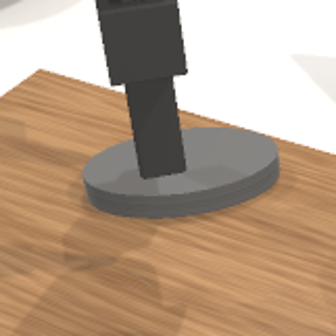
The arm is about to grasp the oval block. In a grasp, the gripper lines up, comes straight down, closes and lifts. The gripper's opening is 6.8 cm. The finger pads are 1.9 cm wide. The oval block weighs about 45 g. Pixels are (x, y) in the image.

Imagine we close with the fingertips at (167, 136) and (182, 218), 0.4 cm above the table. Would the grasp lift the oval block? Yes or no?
Yes
